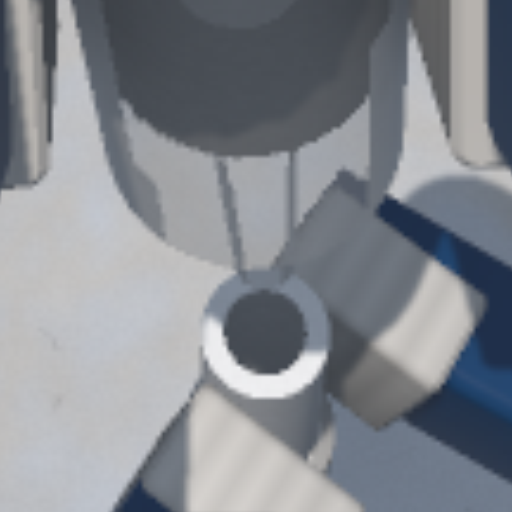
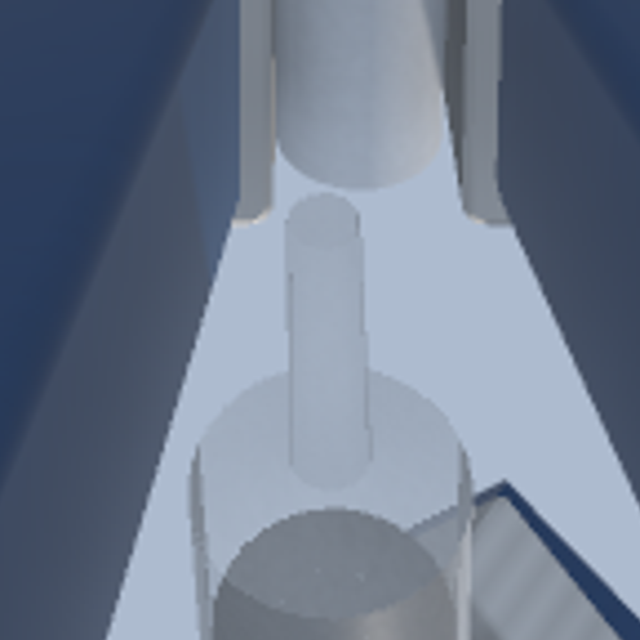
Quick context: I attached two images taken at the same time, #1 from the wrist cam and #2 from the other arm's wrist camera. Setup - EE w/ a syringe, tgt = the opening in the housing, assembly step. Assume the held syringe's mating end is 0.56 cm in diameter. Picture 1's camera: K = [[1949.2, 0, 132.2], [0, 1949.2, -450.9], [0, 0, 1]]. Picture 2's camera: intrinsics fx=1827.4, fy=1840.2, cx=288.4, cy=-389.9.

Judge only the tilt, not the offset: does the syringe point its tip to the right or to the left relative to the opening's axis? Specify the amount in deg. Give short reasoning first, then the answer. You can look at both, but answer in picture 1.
Tip at (264, 259)
30 mm back along its center line: (249, 80)
If it were straight, that would be at (274, 81)
The difference has a component of 25.5 px to the left
At about 16.17 px/mm, that's 25.5 / 16.17 = 1.6 mm
Its tail end leans asin(1.6 / 30) = 3° that way, so its tip points to the right
So: 3 degrees right

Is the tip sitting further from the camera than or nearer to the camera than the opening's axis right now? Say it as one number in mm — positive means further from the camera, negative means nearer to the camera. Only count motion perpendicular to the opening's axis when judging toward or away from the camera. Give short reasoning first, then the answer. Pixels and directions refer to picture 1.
Picture 1: tip at (264, 259), opening at (265, 331)
Picture 2: tip at (323, 220), opening at (358, 131)
Let g be the gap along the axis, d the offset away from picture 1's camera, and s the offset to the right in picture 1
s ≈ -0.4 mm
In picture 1 it looks 4.9 mm out along the axis: 0.32 g + 0.95 d = 4.9
In picture 2 it looks 5.3 mm out along the axis: 0.76 g - 0.29 d + 0.58 s = 5.3
Solving: g = 8.2 mm, d = 2.4 mm
So: +2.4

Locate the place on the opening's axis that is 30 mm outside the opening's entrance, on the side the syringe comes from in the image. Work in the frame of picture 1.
(275, 173)

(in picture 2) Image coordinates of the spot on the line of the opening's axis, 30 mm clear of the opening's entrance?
(350, 490)

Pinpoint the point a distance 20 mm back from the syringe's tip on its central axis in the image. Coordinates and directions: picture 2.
(329, 440)

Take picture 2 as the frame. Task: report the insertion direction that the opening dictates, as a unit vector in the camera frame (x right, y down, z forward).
[0.00, -0.91, -0.42]

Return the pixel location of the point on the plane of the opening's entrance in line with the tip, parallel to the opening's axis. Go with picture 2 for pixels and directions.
(325, 113)

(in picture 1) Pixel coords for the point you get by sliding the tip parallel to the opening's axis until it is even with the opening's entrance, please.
(262, 299)

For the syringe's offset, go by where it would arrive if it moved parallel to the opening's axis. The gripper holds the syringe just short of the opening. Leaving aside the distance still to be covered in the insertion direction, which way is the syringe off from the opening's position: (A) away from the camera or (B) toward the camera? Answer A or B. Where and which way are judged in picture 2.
A

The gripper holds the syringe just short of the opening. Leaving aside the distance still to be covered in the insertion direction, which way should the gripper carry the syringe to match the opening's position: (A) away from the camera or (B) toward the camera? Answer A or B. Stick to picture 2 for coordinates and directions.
B

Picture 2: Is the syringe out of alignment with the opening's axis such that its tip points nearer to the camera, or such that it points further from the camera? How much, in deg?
3 degrees nearer
